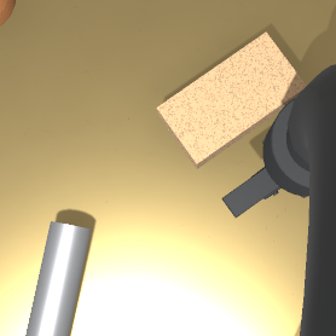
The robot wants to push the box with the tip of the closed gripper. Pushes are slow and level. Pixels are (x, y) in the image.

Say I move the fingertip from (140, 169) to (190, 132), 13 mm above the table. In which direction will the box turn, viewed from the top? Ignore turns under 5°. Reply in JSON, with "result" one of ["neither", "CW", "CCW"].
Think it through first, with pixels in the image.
In the image, it goes mostly right.
The center of mass is at (230, 101).
The push's line passes through the center of mass.
Pushing right, through the center of mass, slides it with almost no turn.
Answer: {"result": "neither"}
